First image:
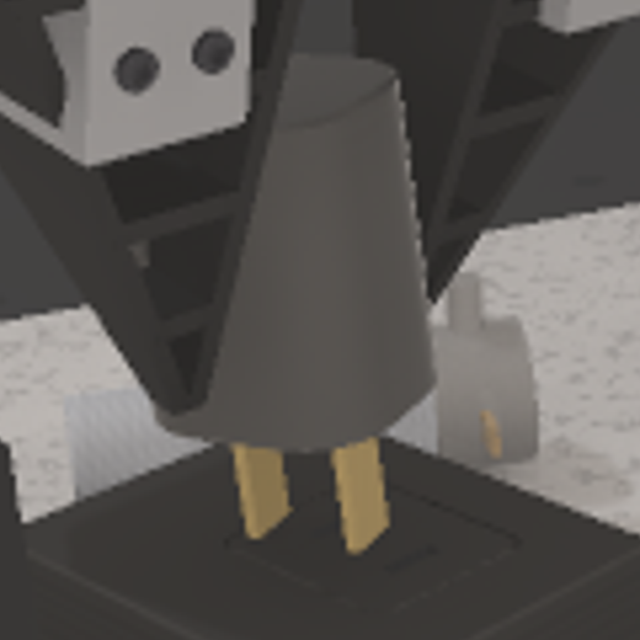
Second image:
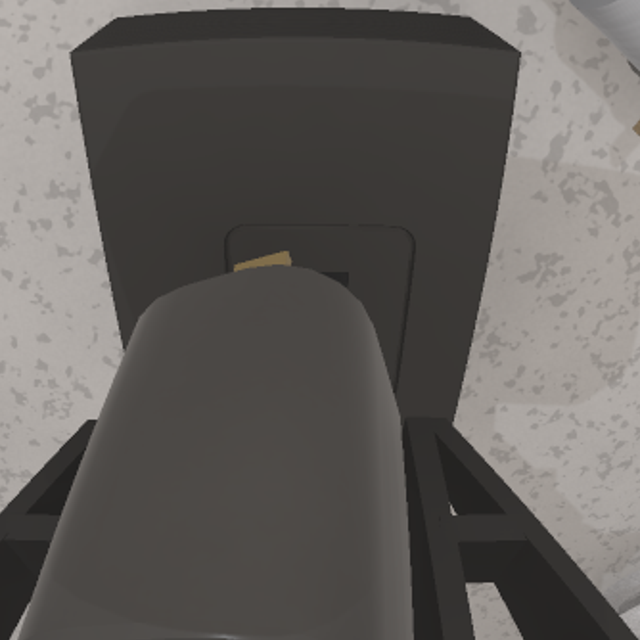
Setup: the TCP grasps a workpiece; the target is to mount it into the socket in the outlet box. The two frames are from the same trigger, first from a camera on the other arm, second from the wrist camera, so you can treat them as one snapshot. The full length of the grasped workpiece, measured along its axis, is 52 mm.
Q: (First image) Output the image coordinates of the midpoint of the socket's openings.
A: (372, 542)

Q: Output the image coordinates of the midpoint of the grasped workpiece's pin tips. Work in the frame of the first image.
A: (318, 533)

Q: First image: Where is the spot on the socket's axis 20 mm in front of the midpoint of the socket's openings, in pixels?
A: (360, 376)

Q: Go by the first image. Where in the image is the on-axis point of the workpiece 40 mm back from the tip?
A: (265, 194)

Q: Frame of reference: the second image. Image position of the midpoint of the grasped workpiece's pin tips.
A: (281, 306)

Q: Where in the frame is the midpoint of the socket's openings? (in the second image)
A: (318, 322)

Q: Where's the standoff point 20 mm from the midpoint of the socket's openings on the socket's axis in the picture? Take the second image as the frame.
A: (323, 437)

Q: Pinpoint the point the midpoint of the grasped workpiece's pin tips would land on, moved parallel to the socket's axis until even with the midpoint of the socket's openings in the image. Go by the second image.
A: (281, 298)

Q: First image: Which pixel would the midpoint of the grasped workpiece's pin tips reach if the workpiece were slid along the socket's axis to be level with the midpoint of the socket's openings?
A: (320, 547)

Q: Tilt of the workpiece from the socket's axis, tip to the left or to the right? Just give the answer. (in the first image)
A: Right

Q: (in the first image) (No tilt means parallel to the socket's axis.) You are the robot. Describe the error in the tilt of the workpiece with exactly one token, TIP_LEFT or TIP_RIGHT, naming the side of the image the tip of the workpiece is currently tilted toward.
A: TIP_RIGHT

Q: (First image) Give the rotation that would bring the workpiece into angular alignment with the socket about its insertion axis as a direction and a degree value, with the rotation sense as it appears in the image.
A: clockwise 19 deg

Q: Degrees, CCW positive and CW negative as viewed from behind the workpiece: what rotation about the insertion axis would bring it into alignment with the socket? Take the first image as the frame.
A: -19°

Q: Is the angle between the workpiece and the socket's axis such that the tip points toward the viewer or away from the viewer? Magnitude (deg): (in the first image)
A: Away, 1 degree

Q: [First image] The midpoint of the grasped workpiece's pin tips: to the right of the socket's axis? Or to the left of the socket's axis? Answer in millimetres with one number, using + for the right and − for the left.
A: -5.8

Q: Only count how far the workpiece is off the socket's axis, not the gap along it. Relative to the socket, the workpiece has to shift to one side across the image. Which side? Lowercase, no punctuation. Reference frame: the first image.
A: right

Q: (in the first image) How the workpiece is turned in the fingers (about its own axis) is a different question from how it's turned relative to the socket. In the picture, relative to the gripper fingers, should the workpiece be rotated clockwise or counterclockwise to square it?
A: It should be rotated clockwise.

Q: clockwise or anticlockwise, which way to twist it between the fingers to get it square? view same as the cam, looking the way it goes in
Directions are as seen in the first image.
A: clockwise
